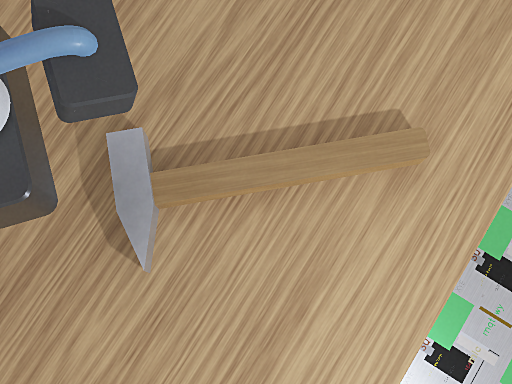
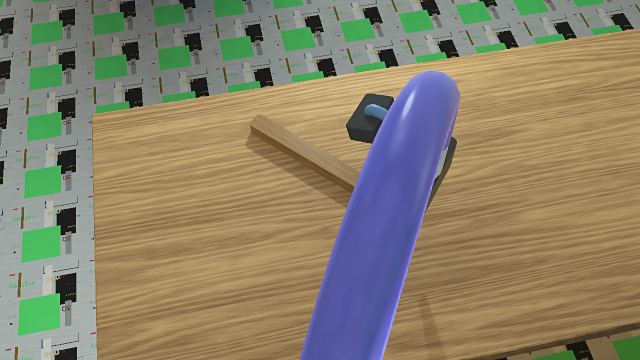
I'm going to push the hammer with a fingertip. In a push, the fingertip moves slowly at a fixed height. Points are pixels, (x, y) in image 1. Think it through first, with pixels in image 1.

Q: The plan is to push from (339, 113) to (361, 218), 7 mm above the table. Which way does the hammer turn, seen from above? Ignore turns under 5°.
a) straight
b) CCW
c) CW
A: Center of mass: (153, 186)
Looking along the push, its line passes 165 mm left of the center of mass.
Pushing on the left turns it clockwise.
Answer: c
